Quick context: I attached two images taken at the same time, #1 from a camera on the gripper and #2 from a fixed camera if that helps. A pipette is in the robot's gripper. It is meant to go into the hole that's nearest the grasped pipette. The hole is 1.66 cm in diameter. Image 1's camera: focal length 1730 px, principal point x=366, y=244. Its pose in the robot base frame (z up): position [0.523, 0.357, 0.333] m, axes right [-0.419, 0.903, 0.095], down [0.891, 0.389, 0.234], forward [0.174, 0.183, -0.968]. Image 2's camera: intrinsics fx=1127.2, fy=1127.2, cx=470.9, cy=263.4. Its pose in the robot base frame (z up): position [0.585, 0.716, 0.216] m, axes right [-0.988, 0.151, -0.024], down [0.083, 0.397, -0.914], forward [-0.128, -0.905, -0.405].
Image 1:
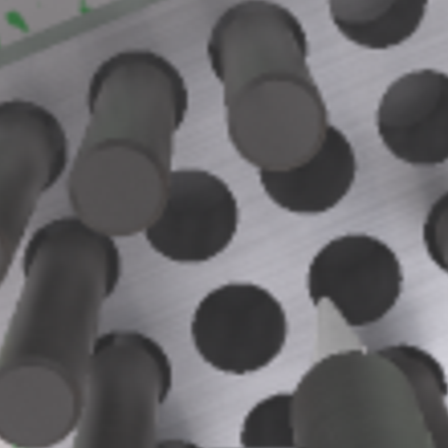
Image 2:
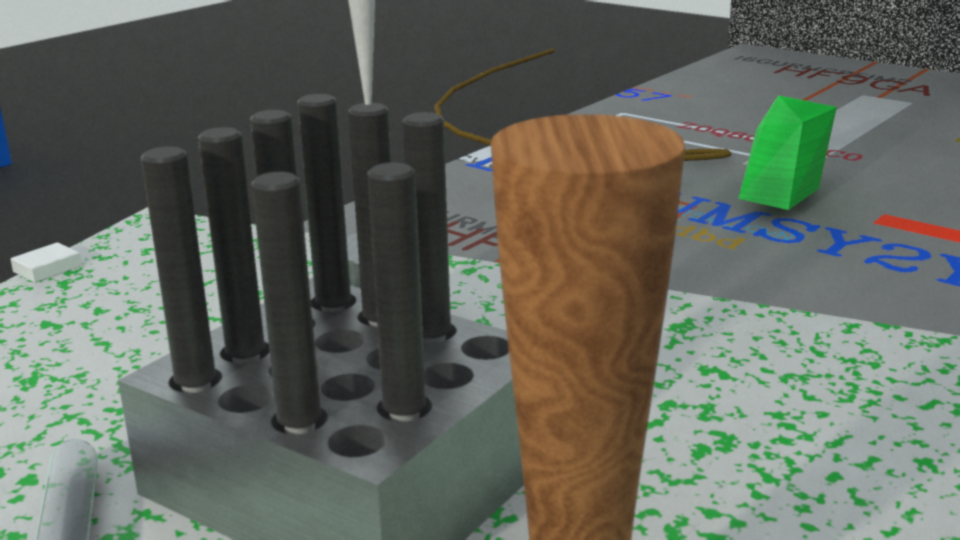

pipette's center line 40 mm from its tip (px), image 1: x=352, y=409
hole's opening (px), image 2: x=391, y=357
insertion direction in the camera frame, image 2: [0.02, 0.91, 0.41]
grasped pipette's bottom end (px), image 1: x=324, y=304

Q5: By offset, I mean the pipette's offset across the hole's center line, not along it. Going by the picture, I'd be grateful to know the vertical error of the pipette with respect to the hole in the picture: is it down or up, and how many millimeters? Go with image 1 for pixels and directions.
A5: Down, 1 mm

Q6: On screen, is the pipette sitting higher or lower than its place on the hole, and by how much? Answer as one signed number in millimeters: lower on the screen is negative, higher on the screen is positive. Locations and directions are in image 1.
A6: -1 mm
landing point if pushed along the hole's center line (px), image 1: x=289, y=174
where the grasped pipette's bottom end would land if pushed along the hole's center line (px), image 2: x=384, y=355
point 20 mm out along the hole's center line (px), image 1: x=315, y=190
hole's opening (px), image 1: x=307, y=167
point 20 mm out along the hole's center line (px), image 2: x=388, y=301
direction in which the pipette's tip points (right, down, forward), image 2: [0.02, 0.91, 0.41]
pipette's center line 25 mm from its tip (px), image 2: x=362, y=18
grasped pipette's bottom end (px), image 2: x=368, y=103
